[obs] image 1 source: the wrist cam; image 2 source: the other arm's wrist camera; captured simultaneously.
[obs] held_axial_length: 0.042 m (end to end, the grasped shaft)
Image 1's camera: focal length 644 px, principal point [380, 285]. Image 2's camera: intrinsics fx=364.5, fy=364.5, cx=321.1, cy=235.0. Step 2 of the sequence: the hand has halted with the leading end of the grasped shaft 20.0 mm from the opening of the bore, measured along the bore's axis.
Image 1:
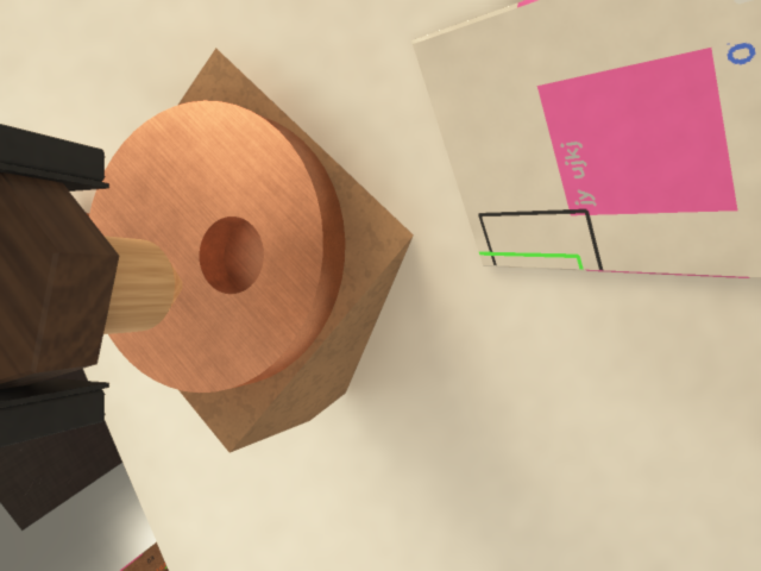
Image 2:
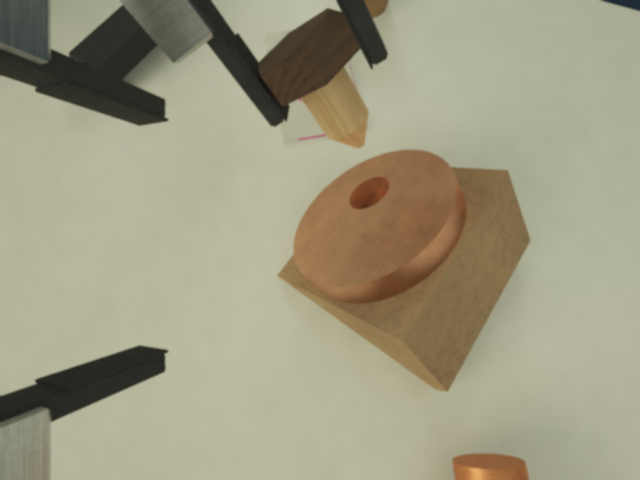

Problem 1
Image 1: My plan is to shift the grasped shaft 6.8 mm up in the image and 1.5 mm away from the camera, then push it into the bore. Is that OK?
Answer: Yes. It's already straight, so go ahead.
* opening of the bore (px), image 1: [230, 255]
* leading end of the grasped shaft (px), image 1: [175, 285]
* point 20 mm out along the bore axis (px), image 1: [170, 250]
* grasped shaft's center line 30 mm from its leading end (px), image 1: [44, 285]
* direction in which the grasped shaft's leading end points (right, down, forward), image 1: [0.39, 0.00, 0.92]
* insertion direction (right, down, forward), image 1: [0.39, 0.00, 0.92]
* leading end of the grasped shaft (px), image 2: [360, 145]
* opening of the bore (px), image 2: [368, 192]
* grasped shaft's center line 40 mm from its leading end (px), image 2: [298, 44]
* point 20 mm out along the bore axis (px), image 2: [344, 155]
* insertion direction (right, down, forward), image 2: [0.53, 0.62, 0.58]
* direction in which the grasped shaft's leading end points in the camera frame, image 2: [0.53, 0.62, 0.58]
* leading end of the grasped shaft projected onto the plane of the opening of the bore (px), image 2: [384, 183]
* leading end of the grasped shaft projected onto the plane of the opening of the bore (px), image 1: [235, 285]
